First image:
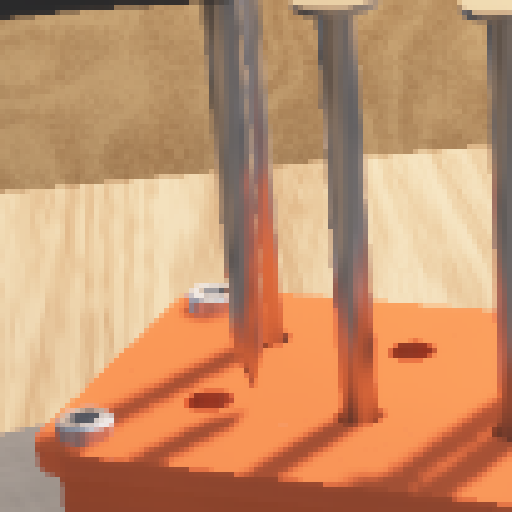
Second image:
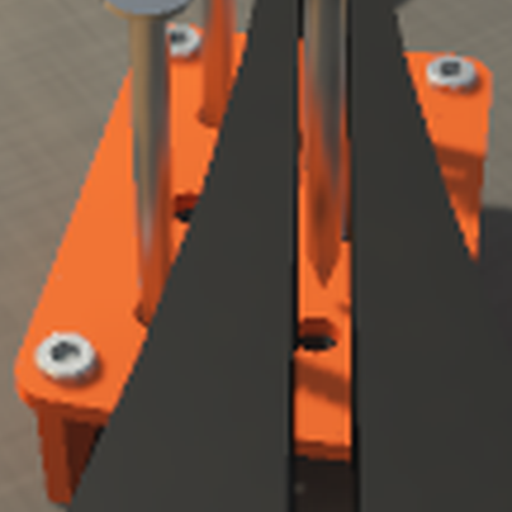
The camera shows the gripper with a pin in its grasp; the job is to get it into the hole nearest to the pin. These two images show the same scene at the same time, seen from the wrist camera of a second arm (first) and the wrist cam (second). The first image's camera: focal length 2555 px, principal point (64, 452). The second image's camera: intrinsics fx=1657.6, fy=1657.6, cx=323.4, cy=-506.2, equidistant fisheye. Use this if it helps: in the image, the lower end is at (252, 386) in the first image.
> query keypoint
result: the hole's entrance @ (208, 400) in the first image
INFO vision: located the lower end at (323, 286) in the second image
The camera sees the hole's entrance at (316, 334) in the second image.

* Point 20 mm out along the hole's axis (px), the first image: (194, 235)
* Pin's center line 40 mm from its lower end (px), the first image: (222, 37)
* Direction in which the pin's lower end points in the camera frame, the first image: [0.11, 0.91, 0.39]
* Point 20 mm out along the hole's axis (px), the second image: (322, 211)
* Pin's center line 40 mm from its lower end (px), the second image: (323, 20)
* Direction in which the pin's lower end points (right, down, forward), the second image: [0.00, 0.94, 0.35]
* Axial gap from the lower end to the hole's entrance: 2.3 mm
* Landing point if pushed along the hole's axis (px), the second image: (323, 299)
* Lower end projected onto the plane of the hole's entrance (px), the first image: (254, 404)

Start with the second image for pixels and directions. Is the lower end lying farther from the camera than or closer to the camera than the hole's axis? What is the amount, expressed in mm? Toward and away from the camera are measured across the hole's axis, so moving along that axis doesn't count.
Farther, 5.5 mm

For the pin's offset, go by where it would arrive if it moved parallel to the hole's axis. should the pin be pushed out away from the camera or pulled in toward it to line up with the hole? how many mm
pulled in toward the camera, 5.5 mm

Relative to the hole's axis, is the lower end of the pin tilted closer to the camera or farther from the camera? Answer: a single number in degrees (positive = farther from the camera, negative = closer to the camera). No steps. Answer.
1

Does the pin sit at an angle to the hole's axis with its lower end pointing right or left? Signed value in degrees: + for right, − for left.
2

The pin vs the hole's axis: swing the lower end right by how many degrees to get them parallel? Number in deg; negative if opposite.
-2
